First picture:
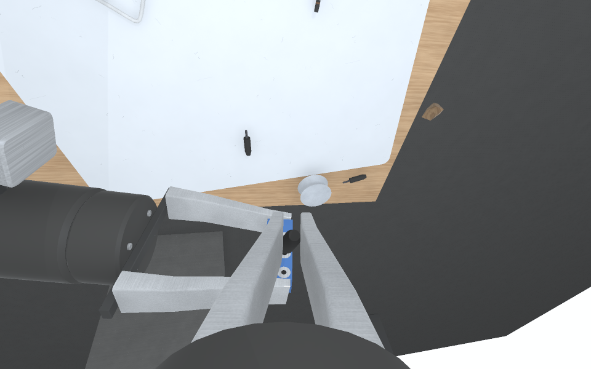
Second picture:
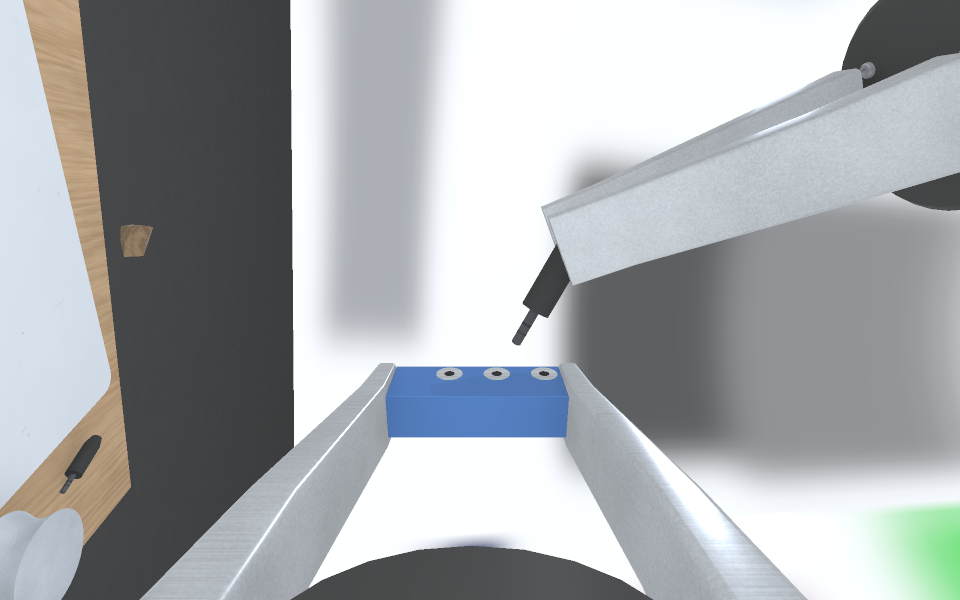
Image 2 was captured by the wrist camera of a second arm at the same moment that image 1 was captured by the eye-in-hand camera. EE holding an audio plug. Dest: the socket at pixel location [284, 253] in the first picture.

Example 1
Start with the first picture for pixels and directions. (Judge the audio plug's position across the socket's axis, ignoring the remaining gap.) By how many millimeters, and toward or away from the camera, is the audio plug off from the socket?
6.4 mm toward the camera.

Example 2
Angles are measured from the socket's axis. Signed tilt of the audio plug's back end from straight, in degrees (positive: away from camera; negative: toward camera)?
-29°

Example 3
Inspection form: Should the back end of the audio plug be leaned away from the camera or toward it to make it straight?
The back end should be leaned 29° away from the camera.

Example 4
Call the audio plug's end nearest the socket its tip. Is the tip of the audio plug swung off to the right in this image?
No.

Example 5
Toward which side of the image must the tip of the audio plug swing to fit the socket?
Right

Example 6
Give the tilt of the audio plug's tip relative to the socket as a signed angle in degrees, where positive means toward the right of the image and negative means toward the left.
-7°
